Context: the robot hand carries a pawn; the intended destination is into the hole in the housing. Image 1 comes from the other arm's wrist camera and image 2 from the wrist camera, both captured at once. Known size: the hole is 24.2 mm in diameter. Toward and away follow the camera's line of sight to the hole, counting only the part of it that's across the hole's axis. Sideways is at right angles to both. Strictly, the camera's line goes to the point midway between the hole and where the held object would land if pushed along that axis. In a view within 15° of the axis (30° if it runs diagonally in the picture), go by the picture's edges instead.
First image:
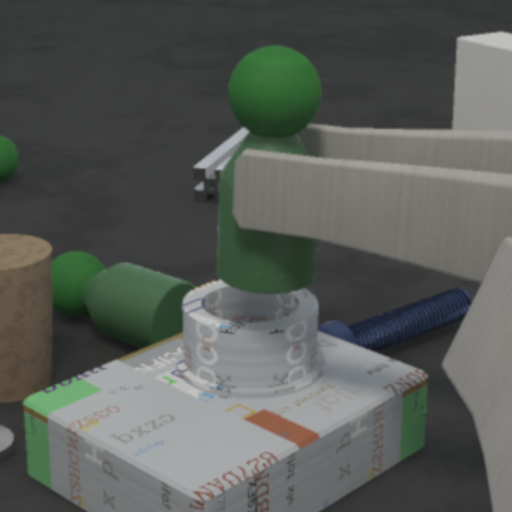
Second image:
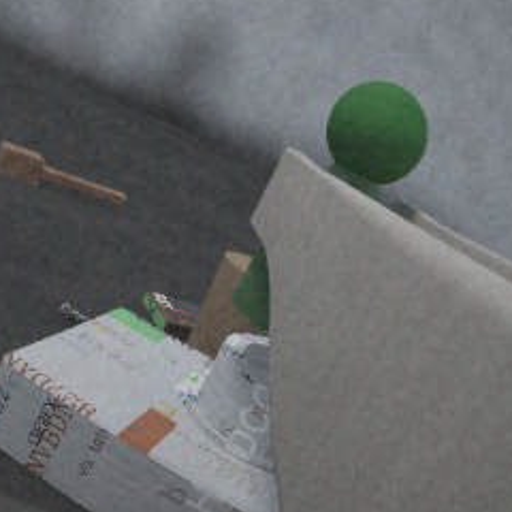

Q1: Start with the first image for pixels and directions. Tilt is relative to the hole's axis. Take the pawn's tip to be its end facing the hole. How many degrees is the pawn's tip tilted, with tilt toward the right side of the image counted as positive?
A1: -2°
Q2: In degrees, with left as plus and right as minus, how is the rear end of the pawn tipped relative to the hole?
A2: -2°
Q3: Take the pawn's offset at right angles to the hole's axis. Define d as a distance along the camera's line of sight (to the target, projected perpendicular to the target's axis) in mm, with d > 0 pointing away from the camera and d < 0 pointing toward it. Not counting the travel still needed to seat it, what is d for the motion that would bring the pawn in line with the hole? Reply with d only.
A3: 13
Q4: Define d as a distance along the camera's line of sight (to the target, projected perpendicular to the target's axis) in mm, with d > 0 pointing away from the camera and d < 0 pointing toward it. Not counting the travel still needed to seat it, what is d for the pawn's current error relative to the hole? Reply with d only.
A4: -13
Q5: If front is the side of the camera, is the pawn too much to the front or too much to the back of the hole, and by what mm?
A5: Too much to the front, 13 mm.
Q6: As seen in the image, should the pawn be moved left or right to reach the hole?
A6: Left
